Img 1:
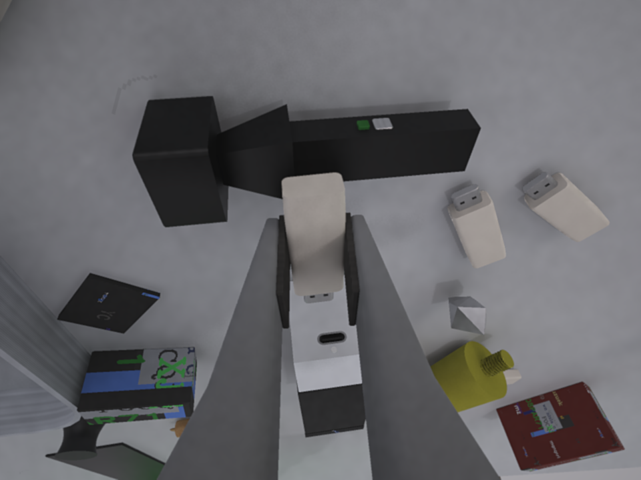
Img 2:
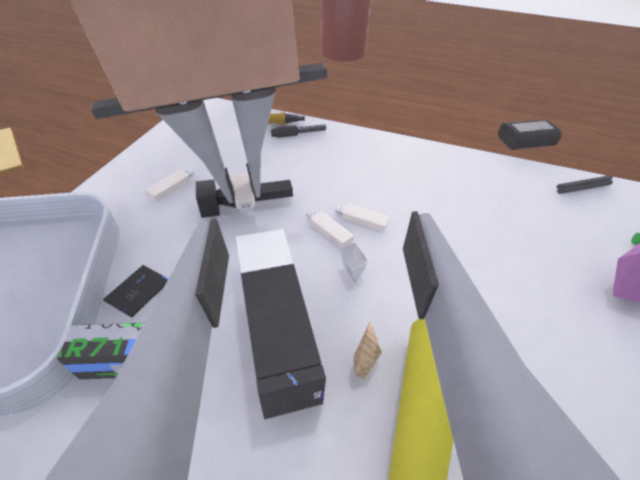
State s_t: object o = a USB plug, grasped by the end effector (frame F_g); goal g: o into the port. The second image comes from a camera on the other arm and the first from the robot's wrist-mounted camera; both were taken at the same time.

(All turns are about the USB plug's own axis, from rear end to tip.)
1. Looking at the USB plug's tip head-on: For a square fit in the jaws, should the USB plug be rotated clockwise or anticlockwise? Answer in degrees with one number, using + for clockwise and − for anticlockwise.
-5
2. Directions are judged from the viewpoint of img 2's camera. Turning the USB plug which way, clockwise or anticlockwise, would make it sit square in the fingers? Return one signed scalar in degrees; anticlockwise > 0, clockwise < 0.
5
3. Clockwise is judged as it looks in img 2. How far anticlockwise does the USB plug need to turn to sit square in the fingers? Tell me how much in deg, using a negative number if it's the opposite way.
5
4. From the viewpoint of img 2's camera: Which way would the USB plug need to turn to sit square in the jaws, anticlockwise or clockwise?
anticlockwise
